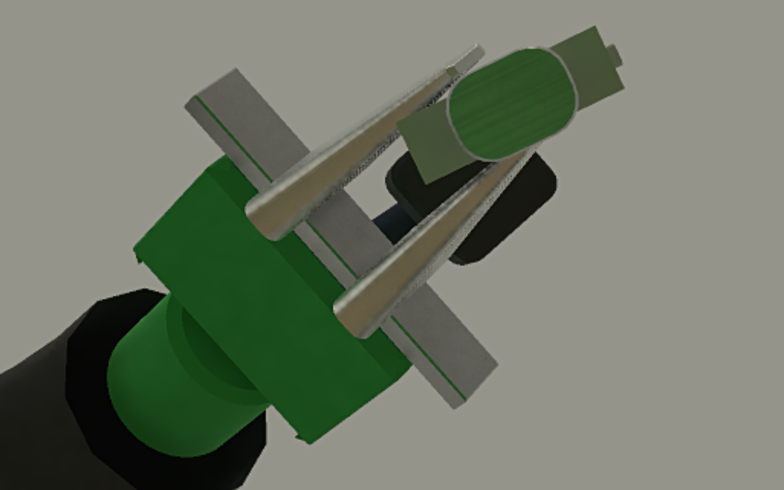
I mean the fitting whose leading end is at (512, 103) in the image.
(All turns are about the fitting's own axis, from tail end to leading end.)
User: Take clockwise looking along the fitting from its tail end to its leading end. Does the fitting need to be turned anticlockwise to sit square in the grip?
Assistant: no
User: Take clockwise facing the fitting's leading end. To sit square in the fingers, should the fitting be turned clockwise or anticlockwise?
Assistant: anticlockwise
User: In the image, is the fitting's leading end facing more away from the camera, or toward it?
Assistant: toward
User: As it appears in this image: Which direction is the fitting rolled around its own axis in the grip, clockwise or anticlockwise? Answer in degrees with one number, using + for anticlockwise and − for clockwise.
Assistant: -16
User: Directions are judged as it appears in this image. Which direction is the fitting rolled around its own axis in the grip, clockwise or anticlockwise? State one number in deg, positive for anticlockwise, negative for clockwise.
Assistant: -16
